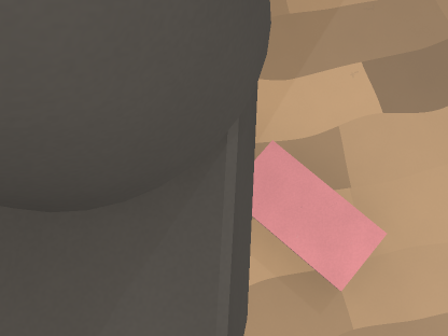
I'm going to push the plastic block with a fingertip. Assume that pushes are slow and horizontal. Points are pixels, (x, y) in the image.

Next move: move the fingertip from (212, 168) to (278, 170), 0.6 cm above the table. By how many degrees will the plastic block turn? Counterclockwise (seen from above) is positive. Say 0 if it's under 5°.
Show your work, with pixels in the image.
In the image, it goes mostly right.
The center of mass is at (304, 216).
The push's line passes above the center of mass.
Pushing right, above the center of mass, turns it clockwise.
Answer: -16
